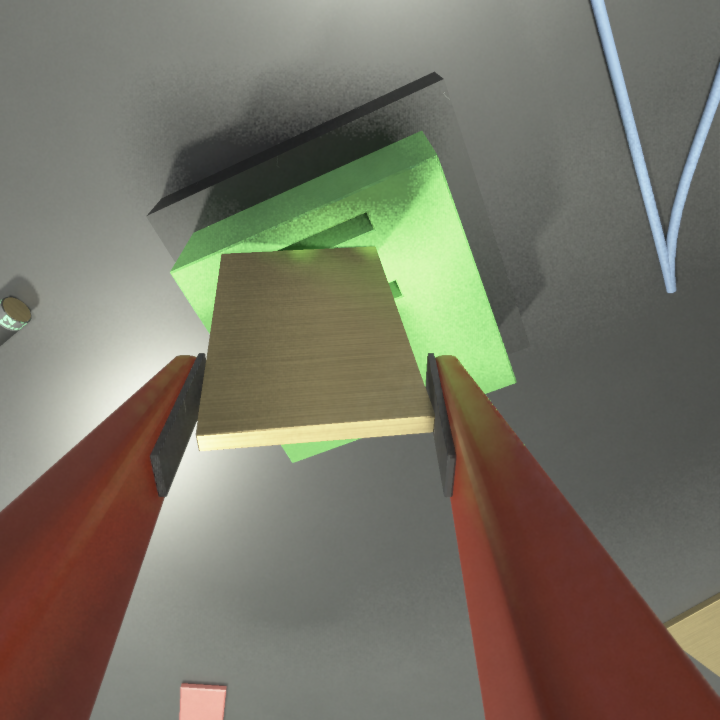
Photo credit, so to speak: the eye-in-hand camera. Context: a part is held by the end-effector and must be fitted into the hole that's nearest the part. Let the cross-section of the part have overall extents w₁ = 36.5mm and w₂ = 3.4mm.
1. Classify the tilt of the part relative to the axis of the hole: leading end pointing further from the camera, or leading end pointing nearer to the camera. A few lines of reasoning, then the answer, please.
Leading end at (299, 256)
50 mm back along its center line: (312, 380)
If it were straight, that would be at (284, 365)
The difference has a component of 11.6 px further from the camera
At about 4.95 px/mm, that's 11.6 / 4.95 = 2.3 mm
Its back end leans asin(2.3 / 50) = 3° that way, so its leading end points nearer to the camera
Answer: nearer

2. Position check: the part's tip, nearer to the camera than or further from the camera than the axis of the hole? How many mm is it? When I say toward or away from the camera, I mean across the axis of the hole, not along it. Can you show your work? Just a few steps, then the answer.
Leading end at (299, 256), hole at (299, 251)
Gap along the axis ≈ 3.3 mm
Pushed straight in, it lands at (300, 251)
Its miss has a component of 0.9 px nearer to the camera
Scale that way ≈ 3.87 px/mm
Offset = 0.9 / 3.87 = 0.2 mm
Answer: nearer, 0.2 mm

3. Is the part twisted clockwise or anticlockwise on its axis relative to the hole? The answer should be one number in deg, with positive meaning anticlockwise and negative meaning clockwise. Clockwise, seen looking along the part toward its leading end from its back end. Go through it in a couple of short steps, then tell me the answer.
Across its leading end, its midline runs from (222, 259) to (375, 252)
Matched to the hole, that would run from (232, 286) to (369, 224)
So it's rolled about 23° clockwise
Answer: -23

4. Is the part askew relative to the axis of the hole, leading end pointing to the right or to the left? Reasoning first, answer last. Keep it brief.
Leading end at (299, 256)
50 mm back along its center line: (312, 380)
If it were straight, that would be at (284, 365)
The difference has a component of 30.1 px to the right
At about 5.89 px/mm, that's 30.1 / 5.89 = 5.1 mm
Its back end leans asin(5.1 / 50) = 6° that way, so its leading end points to the left
Answer: left

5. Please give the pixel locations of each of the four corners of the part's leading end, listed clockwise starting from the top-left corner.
(221, 253), (375, 245), (375, 258), (223, 266)

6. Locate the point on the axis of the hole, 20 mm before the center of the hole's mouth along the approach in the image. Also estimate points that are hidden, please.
(294, 285)

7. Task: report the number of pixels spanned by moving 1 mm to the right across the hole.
4.1
